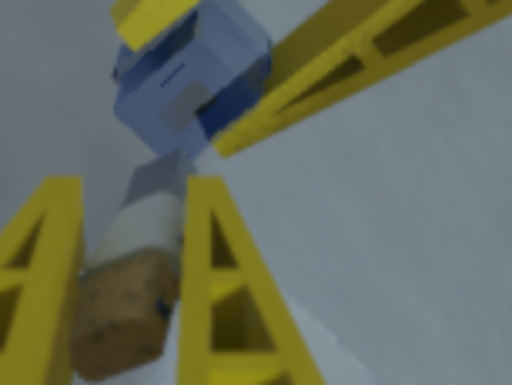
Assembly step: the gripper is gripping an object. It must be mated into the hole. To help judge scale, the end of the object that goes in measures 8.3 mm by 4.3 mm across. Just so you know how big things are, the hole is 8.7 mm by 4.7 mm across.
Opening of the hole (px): (186, 107)
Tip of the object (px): (166, 168)
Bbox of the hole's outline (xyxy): [155, 79, 218, 135]
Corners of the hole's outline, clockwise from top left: (155, 114), (197, 79), (218, 100), (176, 135)
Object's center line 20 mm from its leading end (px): (142, 251)
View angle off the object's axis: 34.6 degrees
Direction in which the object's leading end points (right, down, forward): [0.12, -0.55, 0.83]
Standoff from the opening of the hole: 14 mm
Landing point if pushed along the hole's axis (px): (173, 126)

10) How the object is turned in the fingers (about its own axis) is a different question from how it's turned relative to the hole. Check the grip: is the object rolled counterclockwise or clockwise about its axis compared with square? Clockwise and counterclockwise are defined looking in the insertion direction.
Counterclockwise

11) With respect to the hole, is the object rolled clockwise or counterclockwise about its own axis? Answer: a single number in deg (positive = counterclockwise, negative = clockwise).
-12.6

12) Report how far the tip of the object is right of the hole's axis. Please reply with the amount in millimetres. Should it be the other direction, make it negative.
-2

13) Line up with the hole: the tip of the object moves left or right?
Right

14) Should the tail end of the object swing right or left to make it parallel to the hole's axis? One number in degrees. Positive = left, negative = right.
-4.4

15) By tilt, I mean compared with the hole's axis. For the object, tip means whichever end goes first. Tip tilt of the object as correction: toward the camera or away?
As correction, the tip should be tilted 5.9° away from the camera.

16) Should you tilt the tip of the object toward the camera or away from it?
away

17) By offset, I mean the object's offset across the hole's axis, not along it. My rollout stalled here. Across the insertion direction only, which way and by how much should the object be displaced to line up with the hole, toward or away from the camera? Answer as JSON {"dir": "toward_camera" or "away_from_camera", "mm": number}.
{"dir": "toward_camera", "mm": 4}
